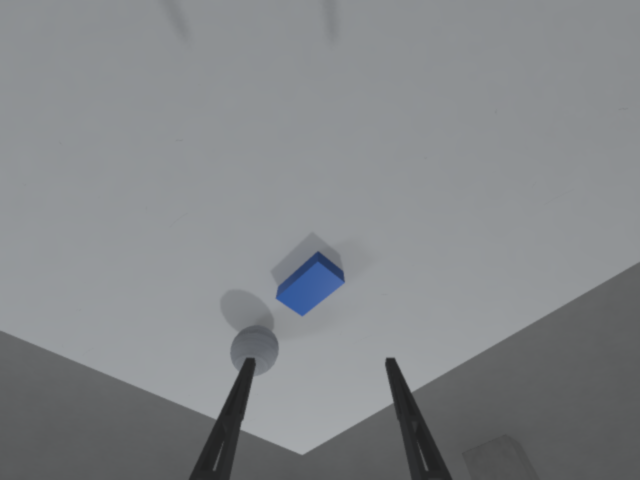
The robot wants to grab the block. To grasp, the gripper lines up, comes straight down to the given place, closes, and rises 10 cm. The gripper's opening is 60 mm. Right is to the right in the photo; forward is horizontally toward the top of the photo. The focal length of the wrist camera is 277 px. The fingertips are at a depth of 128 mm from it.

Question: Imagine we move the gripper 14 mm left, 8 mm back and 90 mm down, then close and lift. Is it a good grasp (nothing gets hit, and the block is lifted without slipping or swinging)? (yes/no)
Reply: no
